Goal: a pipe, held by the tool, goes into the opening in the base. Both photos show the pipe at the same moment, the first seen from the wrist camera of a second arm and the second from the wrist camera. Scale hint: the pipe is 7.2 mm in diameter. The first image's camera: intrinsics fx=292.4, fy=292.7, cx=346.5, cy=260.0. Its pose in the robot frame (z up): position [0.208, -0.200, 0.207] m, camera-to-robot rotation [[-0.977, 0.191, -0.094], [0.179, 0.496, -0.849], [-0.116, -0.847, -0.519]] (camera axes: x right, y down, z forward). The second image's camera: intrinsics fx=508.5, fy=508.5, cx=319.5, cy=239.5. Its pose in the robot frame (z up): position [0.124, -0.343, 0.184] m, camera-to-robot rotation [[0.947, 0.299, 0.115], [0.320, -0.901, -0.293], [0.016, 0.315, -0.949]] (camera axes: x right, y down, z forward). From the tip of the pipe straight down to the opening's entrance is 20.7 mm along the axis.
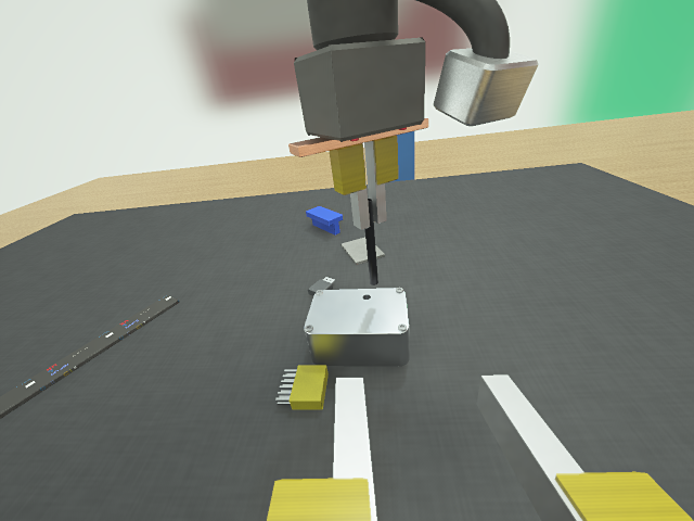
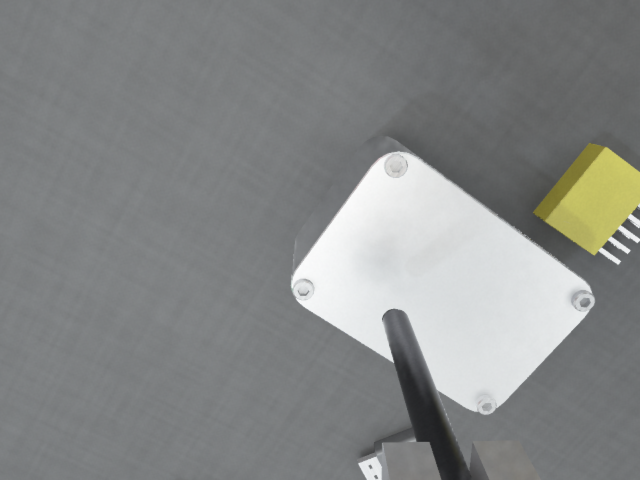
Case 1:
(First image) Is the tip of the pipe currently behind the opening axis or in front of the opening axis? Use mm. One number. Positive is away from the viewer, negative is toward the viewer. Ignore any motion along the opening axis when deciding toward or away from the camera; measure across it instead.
-7.3

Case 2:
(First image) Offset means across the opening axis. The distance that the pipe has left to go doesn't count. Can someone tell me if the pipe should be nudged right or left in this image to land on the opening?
It should be nudged left.

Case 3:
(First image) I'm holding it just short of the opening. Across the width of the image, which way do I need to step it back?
To the left.
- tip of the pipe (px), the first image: (374, 282)
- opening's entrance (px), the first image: (366, 297)
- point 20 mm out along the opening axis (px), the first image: (364, 279)
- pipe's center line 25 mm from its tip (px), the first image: (371, 257)
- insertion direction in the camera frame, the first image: [0.12, 0.85, 0.52]
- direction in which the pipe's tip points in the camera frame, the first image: [0.12, 0.85, 0.52]
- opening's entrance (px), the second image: (393, 319)
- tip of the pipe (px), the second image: (395, 321)
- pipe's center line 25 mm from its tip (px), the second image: (413, 372)
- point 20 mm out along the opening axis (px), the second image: (404, 352)
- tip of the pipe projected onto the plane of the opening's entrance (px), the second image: (385, 290)
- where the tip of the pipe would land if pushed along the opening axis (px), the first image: (375, 301)

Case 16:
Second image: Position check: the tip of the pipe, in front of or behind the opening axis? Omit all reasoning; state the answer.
in front

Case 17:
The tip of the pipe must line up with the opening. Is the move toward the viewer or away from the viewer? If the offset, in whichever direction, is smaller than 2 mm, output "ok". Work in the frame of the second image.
away
